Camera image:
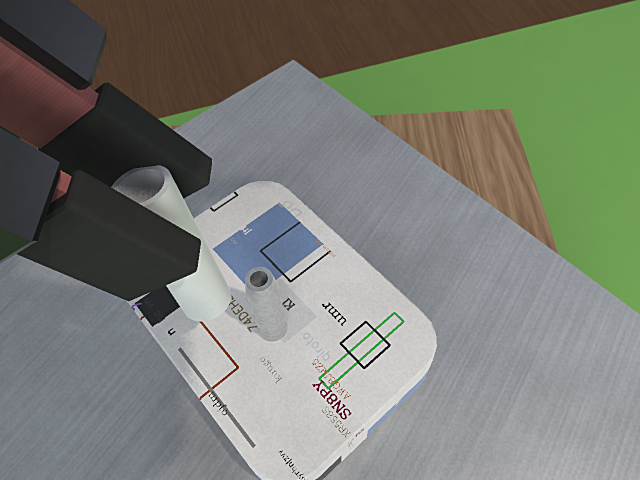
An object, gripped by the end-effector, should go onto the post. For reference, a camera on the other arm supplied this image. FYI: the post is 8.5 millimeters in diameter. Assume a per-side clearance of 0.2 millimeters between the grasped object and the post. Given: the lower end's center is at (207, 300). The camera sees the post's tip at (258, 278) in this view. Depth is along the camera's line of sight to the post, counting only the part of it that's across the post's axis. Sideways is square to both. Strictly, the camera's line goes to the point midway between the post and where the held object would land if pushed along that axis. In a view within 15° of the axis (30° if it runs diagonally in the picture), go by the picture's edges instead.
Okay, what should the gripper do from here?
Tilt the object's upper end 4° to the right and 10° toward the viewer, pivoting on its lower end. Move the object 12.6 mm to the right and 1.2 mm away from the viewer. Then guide it straight on.
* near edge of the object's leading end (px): (213, 319)
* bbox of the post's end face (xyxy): [244, 266, 272, 291]
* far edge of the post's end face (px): (254, 267)
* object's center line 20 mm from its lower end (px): (174, 244)
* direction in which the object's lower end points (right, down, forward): [0.17, 0.65, 0.75]
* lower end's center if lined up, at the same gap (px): (258, 276)
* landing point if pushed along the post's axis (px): (208, 303)
